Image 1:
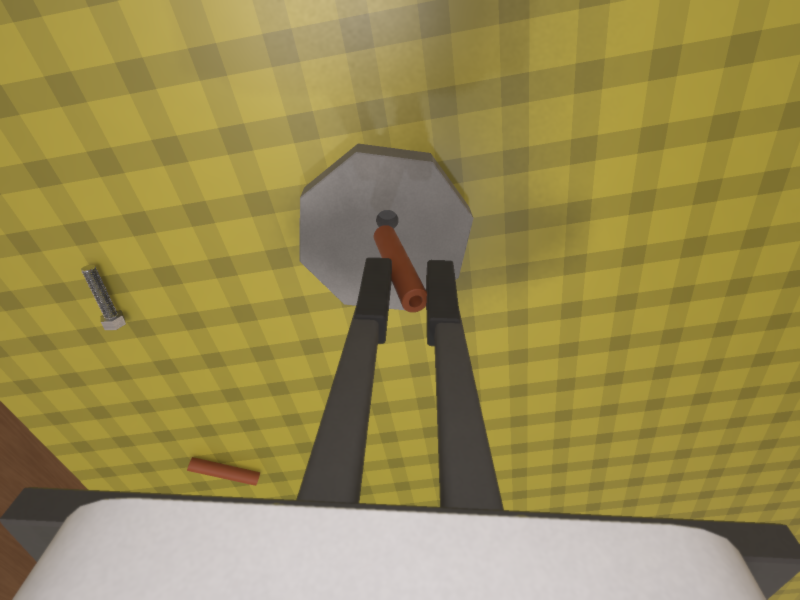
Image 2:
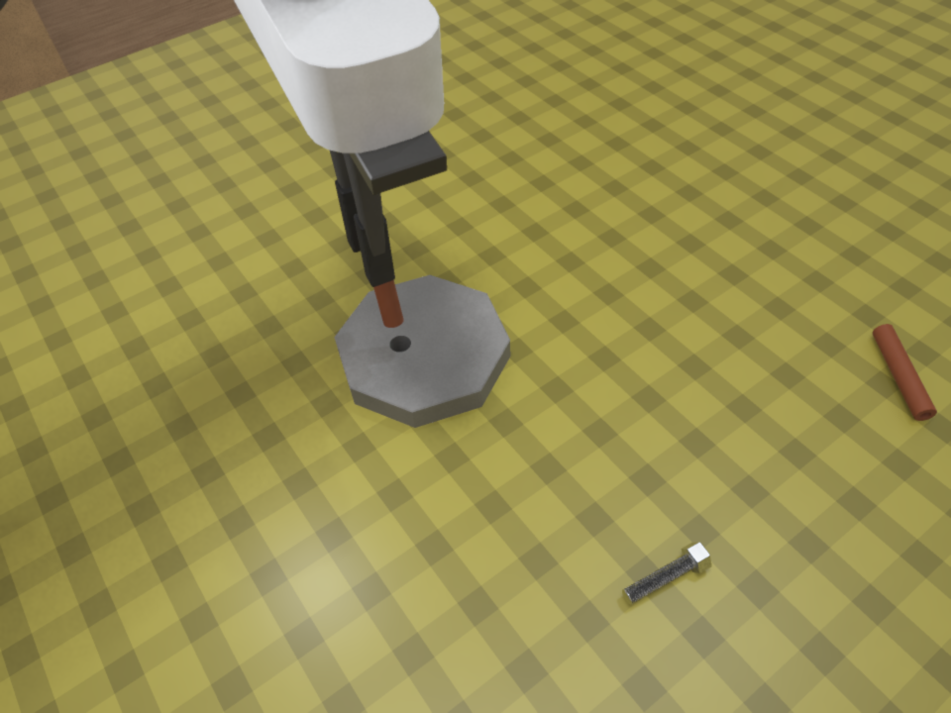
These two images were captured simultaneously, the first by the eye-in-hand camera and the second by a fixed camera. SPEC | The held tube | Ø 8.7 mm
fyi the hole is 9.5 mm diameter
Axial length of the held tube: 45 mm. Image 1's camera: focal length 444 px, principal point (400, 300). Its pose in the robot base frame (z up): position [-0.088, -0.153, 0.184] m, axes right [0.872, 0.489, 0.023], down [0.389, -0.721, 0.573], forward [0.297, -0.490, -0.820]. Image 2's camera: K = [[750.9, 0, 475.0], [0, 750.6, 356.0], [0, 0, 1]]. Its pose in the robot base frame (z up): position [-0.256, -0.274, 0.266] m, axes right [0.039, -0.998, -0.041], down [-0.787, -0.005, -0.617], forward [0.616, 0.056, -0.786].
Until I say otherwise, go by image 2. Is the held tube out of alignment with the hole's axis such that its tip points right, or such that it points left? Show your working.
Tip at (393, 321)
10 mm back along its center line: (388, 302)
If it were straight, that would be at (390, 305)
The difference has a component of 1.3 px left
At about 2.45 px/mm, that's 1.3 / 2.45 = 0.5 mm
Its rear end leans asin(0.5 / 10) = 3° that way, so its tip points right
Answer: Right

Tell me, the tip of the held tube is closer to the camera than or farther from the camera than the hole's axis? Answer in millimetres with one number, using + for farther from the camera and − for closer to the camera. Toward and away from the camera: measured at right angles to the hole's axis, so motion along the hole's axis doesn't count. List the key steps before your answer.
Image 2: tip at (393, 321), hole at (400, 343)
Image 1: tip at (384, 235), hole at (387, 220)
Let g be the gap along the axis, d the offset away from image 2's camera, and s the offset to the right in image 2
s ≈ -1.0 mm
In image 2 it looks 9.7 mm out along the axis: 0.64 g + 0.77 d = 9.7
In image 1 it looks -1.0 mm across the axis (right is positive): 0.97 d - 0.24 s = -1.0
Solving: g = 16.7 mm, d = -1.3 mm
Answer: -1.3

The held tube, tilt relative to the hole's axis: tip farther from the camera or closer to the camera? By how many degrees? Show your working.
If it were straight, the held tube would be seen about 42° from end-on
It's seen about 54° from end-on
Its rear end leans 54 - 42 = 12° farther from the camera, so its tip points closer to the camera
Answer: Closer, 12°

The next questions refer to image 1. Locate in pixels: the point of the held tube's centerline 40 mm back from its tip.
(411, 292)

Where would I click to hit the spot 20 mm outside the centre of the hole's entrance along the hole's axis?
(387, 242)

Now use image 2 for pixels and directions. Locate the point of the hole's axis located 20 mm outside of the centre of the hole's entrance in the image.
(394, 313)

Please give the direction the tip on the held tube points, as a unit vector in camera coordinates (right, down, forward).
[0.14, 0.75, 0.65]

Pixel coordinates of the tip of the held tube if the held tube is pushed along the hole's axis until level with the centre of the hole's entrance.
(398, 346)

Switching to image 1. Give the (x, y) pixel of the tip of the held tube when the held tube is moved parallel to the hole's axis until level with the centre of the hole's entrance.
(384, 217)
